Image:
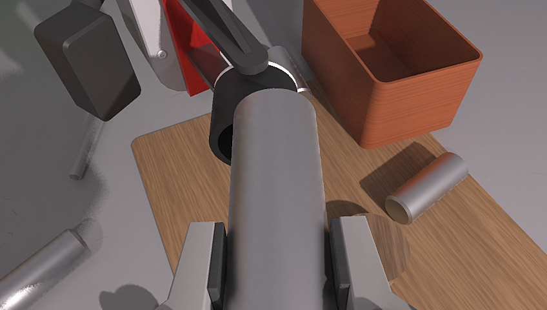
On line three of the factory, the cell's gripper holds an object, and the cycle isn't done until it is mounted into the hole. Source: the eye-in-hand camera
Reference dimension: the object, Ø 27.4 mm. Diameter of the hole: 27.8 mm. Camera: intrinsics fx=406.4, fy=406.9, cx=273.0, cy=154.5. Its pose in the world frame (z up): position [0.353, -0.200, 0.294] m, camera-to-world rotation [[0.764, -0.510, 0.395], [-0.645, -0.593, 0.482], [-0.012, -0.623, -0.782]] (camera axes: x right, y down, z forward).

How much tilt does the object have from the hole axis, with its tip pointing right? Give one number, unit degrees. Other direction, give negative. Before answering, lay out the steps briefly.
Tip at (274, 114)
50 mm back along its center line: (278, 253)
If it were straight, that would be at (278, 253)
The difference has a component of 0.0 px right
At about 3.8 px/mm, that's 0.0 / 3.8 = 0.0 mm
Its back end leans asin(0.0 / 50) = 0° that way
Answer: 0
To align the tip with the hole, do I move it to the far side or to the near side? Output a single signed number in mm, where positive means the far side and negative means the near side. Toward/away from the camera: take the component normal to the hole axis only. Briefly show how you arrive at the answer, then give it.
Tip at (274, 114), hole at (255, 144)
Gap along the axis ≈ 0.2 mm
Pushed straight in, it lands at (274, 113)
Its miss has a component of 30.6 px to the near side
Scale that way ≈ 1.86 px/mm
Offset = 30.6 / 1.86 = 16.5 mm
Answer: 16.5
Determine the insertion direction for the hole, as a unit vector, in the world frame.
[0.63, 0.78, 0.02]
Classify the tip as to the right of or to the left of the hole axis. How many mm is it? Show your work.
Tip at (274, 114), hole at (255, 144)
Gap along the axis ≈ 0.2 mm
Pushed straight in, it lands at (274, 113)
Its miss has a component of 19.4 px right
Scale that way ≈ 2.82 px/mm
Offset = 19.4 / 2.82 = 6.9 mm
Answer: 6.9 mm right
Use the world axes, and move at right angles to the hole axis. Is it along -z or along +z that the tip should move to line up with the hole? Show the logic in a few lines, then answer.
Move right ≈ -6.9 mm, along [0.78, -0.63, -0.02]
Move to the far side ≈ 16.5 mm, along [-0.01, 0.03, -1.00]
z: -6.9 × -0.02 + 16.5 × -1.0 = -16.4 mm
Answer: -z
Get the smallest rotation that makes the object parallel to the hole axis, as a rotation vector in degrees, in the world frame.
[0, 0, 0]
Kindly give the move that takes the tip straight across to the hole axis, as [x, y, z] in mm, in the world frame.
[-5.5, 4.8, -16.3]
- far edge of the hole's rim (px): (256, 166)
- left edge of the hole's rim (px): (217, 144)
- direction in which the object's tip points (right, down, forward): [-0.02, -0.79, 0.61]
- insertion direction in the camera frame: [-0.02, -0.79, 0.61]
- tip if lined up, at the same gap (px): (255, 144)
